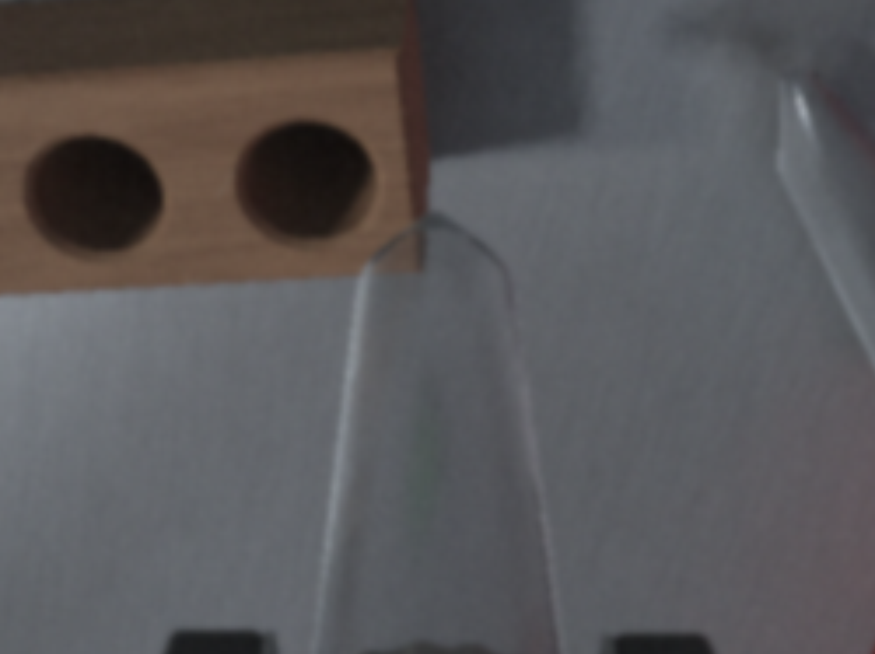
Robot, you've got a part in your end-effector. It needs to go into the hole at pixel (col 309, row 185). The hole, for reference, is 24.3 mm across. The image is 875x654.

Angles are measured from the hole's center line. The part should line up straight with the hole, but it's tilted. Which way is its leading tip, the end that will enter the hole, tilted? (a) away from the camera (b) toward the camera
a
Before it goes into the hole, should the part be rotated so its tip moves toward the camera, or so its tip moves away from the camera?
It should be rotated so its tip moves toward the camera.
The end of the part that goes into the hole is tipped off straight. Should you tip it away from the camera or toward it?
toward
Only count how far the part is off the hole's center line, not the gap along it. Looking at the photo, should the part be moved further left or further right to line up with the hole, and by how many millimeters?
Further left, 22 mm
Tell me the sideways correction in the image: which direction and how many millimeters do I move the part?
Left, 22 mm
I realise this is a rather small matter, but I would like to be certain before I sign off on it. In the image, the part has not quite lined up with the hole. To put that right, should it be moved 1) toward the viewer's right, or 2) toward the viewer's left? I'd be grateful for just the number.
2
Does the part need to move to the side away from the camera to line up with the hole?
Yes
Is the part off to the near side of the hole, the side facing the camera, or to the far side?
near
